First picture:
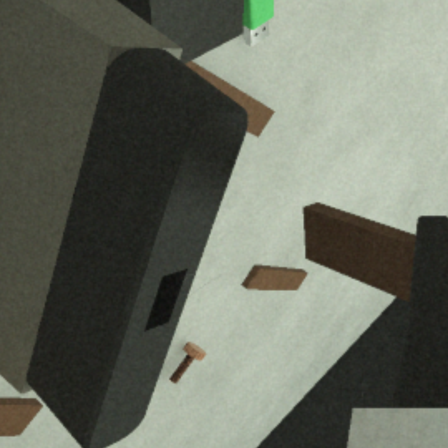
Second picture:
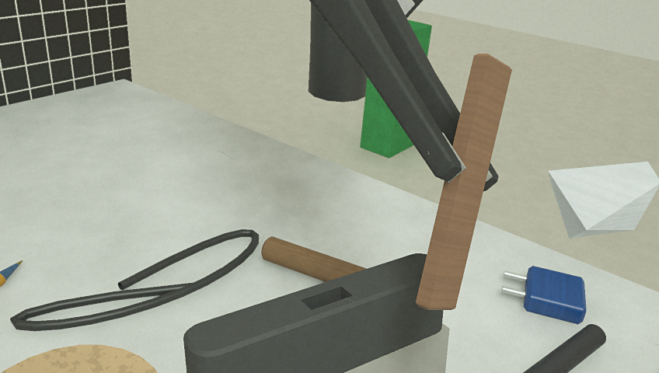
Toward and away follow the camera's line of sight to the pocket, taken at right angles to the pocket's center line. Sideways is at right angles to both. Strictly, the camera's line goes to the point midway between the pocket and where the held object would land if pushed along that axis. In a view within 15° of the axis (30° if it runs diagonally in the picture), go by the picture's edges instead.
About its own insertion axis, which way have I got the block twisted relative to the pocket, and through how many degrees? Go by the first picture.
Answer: Counterclockwise, through 9 degrees.

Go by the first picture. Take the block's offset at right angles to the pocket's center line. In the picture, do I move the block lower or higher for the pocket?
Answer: Move it lower in the picture.

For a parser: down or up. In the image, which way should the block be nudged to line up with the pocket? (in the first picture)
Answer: down

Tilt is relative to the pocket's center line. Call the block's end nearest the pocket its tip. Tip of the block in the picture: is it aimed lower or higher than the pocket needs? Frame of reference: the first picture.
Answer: lower

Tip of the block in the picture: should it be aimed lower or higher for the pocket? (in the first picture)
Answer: higher

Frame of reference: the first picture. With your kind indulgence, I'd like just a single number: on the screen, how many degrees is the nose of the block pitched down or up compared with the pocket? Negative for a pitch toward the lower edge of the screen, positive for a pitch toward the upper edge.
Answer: -10°

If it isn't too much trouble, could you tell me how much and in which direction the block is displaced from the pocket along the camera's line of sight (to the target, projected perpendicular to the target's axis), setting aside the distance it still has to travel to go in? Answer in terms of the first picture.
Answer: 16.5 mm away from the camera

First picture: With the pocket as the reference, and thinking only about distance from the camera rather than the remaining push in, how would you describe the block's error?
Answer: Further from the camera than the target

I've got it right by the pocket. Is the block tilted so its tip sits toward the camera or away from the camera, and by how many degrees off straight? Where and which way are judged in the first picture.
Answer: Tip away from the camera, 22°
